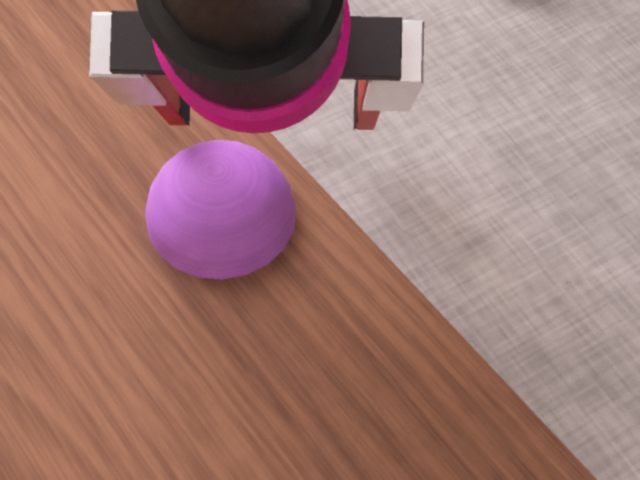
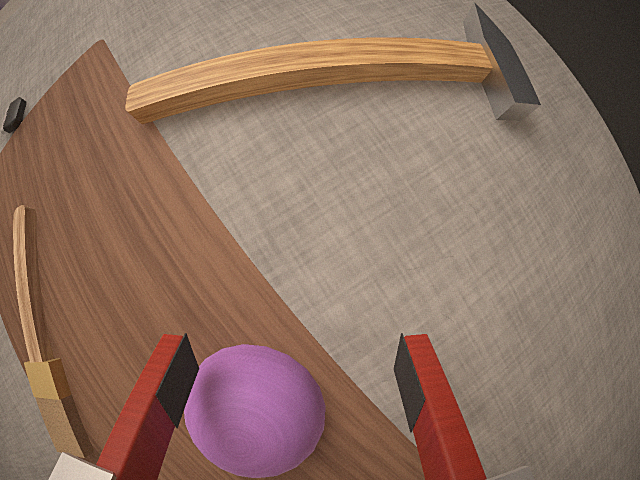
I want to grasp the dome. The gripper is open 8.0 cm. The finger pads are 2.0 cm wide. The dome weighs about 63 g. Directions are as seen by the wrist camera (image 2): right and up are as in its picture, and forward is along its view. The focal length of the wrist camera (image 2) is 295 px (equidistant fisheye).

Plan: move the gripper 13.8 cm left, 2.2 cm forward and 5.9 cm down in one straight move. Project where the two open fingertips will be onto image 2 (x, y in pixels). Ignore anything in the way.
[51, 387] and [134, 414]

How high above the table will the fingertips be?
0.4 cm

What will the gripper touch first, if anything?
The dome
